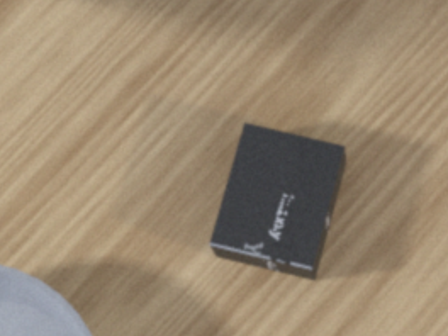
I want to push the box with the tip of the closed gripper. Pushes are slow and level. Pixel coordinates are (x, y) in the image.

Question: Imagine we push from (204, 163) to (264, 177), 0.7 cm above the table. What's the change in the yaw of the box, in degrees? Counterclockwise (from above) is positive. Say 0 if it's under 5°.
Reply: -14
